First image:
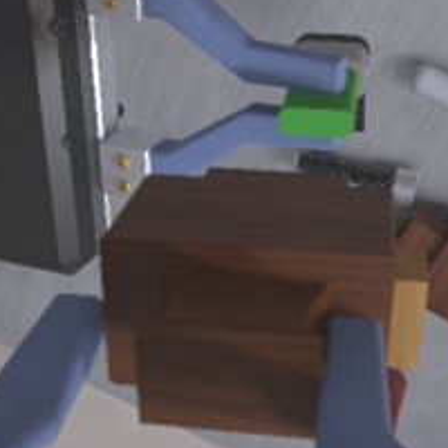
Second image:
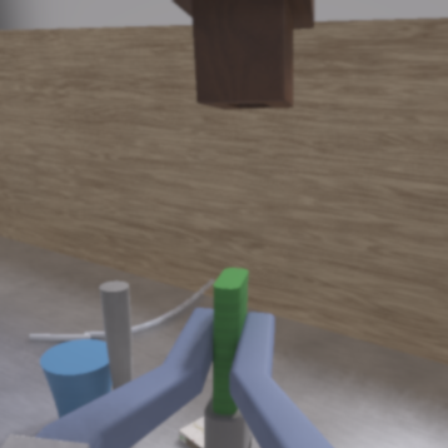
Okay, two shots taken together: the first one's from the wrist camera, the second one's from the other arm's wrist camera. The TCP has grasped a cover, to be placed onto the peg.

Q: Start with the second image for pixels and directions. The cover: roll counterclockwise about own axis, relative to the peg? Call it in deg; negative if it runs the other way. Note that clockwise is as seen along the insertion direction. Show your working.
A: Across its leading end, its midline runs from (211, 106) to (289, 104)
Matched to the peg, that would run from (211, 106) to (289, 104)
So it's rolled about 0°
Answer: 0
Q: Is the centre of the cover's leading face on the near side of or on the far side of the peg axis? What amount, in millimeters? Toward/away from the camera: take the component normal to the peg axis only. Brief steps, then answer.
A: The second image: leading end at (250, 105), peg at (231, 277)
The first image: leading end at (276, 211), peg at (315, 123)
Let g be the gap along the axis, d the offset away from the second image's camera, and s the offset to the right in the second image
s ≈ 3.8 mm
In the second image it looks 41.5 mm out along the axis: 0.95 g + 0.3 d = 41.5
In the first image it looks -4.2 mm across the axis (right is positive): 0.95 d + 0.33 s = -4.2
Solving: g = 45.5 mm, d = -5.7 mm
Answer: 5.7 mm to the near side
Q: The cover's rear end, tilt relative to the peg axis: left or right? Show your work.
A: Leading end at (250, 105)
20 mm back along its center line: (248, 11)
If it were straight, that would be at (253, 11)
The difference has a component of 5.0 px left
At about 4.4 px/mm, that's 5.0 / 4.4 = 1.1 mm
Its rear end leans asin(1.1 / 20) = 3° that way, so its leading end points right
Answer: left
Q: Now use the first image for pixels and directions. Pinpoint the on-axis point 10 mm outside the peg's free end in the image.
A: (312, 136)
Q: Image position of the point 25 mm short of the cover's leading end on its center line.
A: (262, 258)
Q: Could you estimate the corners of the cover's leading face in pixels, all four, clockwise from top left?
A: (206, 165), (350, 174), (344, 255), (206, 245)
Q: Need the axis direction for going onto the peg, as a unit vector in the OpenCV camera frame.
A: [0.14, -0.50, 0.85]
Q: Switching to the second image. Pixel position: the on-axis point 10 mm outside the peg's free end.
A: (232, 243)
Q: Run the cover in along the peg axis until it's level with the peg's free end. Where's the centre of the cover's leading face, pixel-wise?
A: (245, 284)
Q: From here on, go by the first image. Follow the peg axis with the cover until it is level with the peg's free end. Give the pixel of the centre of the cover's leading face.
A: (296, 138)
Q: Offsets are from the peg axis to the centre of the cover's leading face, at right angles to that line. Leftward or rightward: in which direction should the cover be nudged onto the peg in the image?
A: Rightward
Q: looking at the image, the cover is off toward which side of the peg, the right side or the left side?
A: the left side
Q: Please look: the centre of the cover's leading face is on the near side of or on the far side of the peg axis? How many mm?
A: 5.6 mm to the far side
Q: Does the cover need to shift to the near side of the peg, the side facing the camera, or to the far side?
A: near
